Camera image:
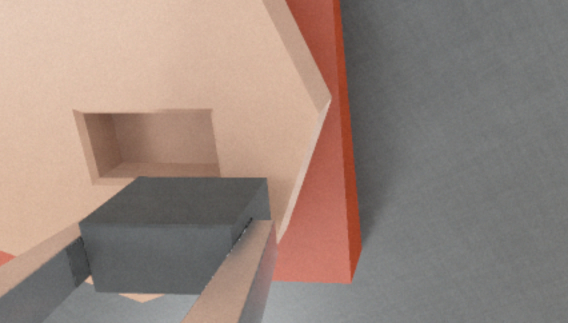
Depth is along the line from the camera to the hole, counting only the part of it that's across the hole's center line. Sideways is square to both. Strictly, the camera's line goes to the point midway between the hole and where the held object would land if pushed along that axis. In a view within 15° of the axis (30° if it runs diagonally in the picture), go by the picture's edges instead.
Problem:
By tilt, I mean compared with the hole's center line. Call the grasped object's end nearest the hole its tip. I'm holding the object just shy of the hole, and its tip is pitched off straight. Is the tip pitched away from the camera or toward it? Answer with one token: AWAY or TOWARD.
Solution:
AWAY
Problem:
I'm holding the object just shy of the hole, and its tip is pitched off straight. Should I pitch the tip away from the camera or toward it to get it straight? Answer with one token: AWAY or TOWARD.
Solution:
TOWARD
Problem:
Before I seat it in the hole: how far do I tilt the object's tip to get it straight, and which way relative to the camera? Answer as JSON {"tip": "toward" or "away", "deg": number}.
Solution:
{"tip": "toward", "deg": 3}
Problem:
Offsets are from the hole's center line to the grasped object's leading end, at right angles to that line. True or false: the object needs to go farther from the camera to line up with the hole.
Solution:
True
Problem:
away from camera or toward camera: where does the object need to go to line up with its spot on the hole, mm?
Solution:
away from camera, 1.8 mm
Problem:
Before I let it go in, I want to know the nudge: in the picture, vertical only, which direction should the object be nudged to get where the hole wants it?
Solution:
Up
